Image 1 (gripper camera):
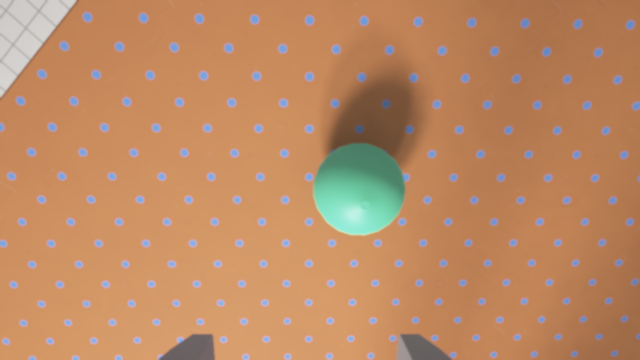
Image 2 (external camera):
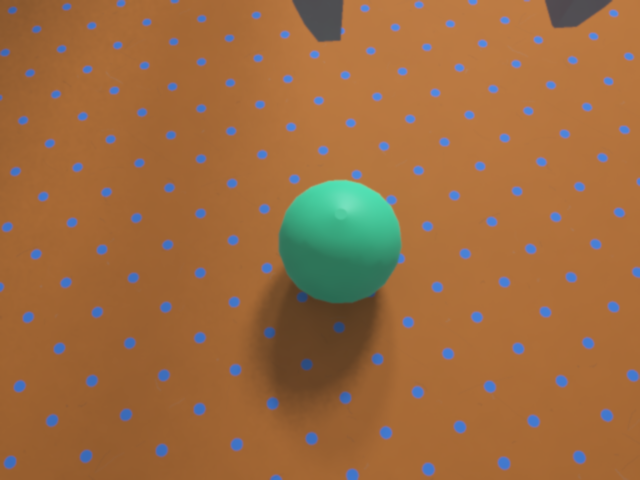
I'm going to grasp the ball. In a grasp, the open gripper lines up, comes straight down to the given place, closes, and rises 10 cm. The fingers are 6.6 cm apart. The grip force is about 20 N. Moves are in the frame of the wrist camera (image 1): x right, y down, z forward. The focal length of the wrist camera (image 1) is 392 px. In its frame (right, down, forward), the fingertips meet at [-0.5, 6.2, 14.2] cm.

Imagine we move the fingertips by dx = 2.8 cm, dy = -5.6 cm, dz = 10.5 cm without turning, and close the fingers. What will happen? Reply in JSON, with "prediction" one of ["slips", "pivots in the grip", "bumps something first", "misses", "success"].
{"prediction": "success"}

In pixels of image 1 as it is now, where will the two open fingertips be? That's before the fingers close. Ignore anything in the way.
[304, 188] and [408, 189]

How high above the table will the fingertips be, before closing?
3.1 cm

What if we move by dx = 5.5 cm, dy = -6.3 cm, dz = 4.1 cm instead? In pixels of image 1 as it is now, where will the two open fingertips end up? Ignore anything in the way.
[356, 177] and [496, 178]

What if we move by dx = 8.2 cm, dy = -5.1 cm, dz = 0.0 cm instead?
[443, 210] and [623, 211]

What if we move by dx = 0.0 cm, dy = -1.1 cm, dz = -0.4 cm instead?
[211, 325] and [399, 325]

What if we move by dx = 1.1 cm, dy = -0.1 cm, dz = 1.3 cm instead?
[250, 334] and [417, 334]
